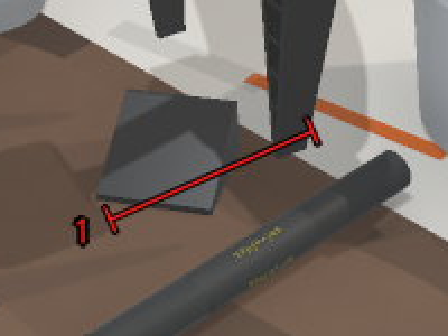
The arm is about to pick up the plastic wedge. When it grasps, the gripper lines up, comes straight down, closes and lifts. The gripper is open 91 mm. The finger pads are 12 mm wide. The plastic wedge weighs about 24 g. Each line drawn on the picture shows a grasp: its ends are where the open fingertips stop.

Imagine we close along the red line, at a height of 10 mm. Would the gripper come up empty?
Yes.
